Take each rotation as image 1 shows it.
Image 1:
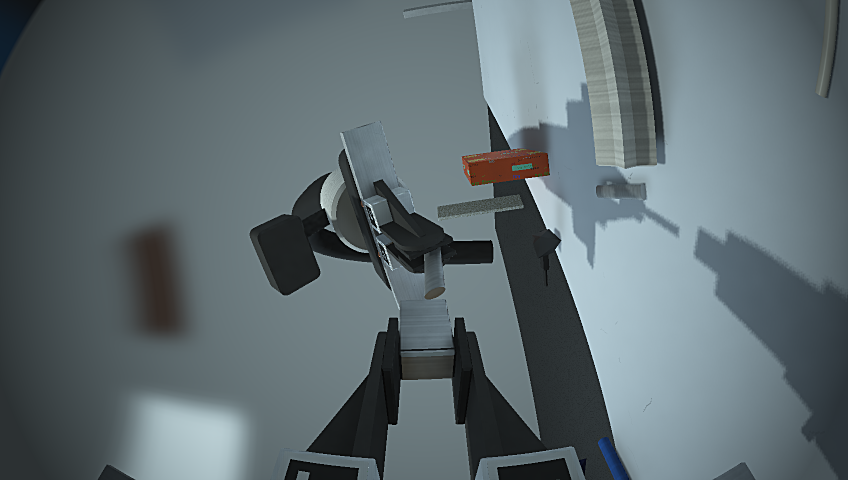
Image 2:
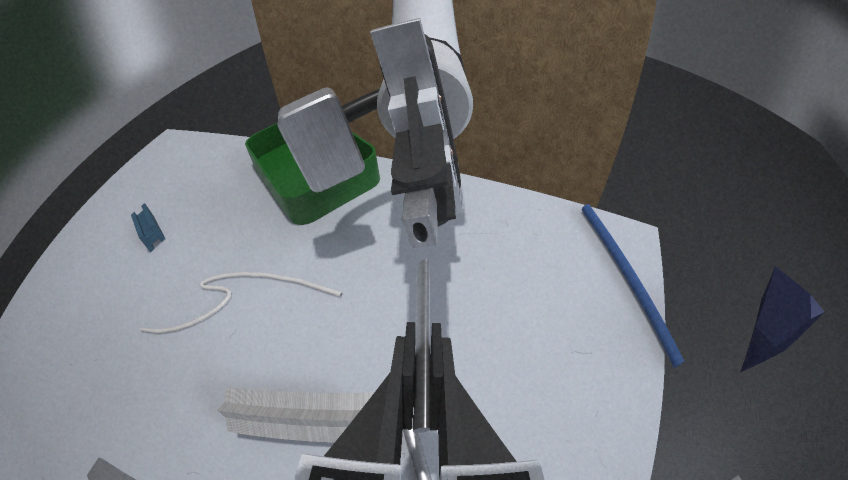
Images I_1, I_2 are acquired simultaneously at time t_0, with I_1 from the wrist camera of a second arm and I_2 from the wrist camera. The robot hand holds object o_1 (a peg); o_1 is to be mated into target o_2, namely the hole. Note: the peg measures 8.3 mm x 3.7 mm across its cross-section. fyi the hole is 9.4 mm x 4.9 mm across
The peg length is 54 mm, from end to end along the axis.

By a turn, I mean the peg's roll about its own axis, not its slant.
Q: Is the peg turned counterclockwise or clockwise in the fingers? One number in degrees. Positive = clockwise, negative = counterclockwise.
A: -16

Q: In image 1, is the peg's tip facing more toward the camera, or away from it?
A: toward
